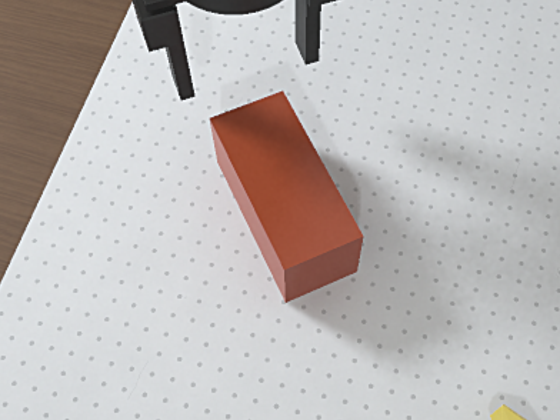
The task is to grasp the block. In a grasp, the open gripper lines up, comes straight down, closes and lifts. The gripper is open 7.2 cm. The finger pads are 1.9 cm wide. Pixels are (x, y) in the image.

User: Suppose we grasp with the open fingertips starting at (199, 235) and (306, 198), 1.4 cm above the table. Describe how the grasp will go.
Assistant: A finger hits the block on the way in.
